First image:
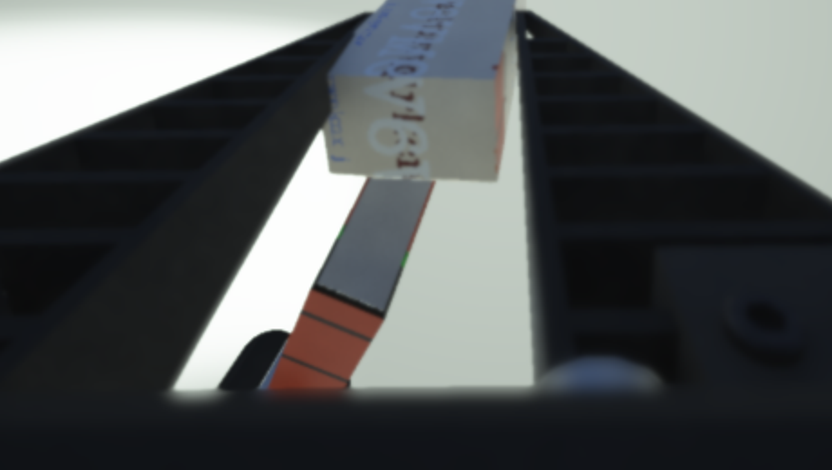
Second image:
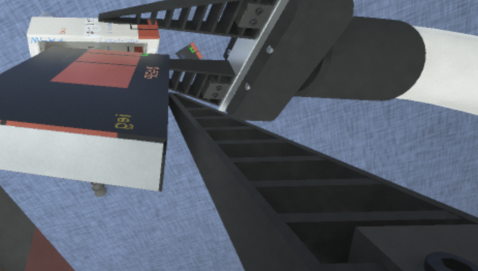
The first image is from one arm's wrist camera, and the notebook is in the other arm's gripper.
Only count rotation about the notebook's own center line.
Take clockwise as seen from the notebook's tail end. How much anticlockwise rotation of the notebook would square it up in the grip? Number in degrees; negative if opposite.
+4
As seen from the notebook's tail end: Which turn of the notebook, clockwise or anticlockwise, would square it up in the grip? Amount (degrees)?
anticlockwise, 4 degrees
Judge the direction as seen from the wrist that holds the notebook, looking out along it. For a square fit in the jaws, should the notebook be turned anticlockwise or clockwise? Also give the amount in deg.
anticlockwise, 4 degrees
